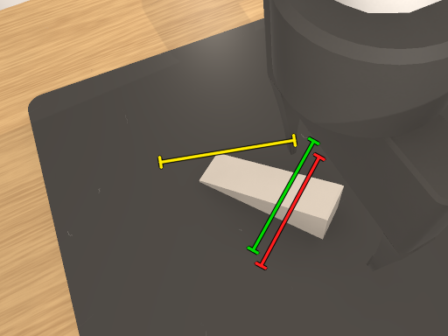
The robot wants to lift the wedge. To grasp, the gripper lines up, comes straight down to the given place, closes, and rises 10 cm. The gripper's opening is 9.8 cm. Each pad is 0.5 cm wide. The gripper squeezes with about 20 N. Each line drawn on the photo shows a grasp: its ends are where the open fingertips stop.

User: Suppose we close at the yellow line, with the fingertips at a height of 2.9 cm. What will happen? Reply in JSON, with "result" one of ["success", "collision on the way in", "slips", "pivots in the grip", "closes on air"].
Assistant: {"result": "closes on air"}
